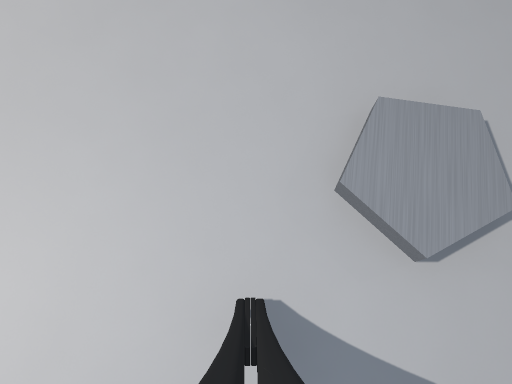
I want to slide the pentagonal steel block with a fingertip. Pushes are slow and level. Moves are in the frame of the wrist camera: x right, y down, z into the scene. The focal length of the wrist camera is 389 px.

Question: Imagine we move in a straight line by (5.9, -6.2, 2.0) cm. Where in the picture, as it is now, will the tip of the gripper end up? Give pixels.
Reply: (379, 157)

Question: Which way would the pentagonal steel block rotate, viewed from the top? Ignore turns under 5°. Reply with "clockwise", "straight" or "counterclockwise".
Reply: clockwise

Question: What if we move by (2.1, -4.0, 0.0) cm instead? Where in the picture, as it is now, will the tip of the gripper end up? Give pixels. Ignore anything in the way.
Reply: (303, 206)

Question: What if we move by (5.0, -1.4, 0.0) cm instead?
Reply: (373, 271)

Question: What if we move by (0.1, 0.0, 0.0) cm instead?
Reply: (251, 305)

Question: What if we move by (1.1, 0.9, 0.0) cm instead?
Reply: (276, 329)

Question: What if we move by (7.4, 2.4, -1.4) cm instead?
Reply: (450, 380)
